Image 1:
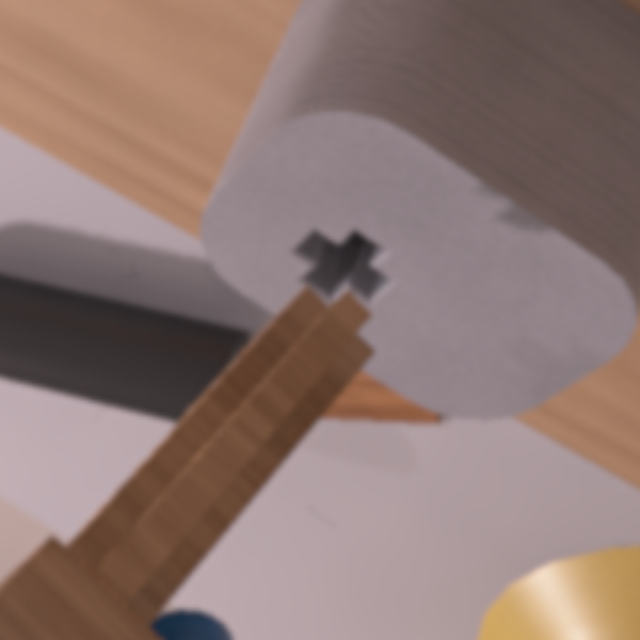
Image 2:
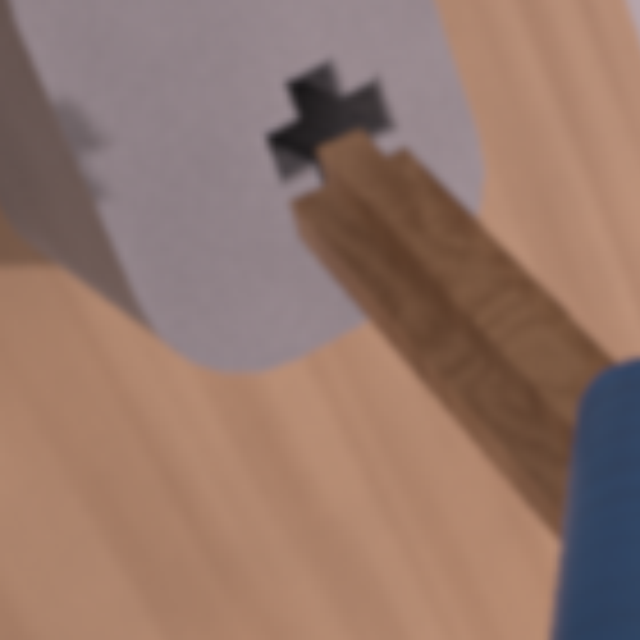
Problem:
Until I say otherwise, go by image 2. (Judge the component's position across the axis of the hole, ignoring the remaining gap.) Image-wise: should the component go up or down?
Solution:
Up
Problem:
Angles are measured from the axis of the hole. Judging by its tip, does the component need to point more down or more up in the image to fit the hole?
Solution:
down
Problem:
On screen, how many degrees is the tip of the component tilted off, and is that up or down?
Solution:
14°, up
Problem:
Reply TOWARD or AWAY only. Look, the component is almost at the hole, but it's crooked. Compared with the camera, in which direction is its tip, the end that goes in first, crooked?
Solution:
TOWARD
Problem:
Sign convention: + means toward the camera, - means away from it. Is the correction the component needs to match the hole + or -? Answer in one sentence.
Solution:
The correction is -.
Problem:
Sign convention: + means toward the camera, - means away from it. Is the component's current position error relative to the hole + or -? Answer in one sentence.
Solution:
The error is +.
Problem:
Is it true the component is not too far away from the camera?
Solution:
Yes
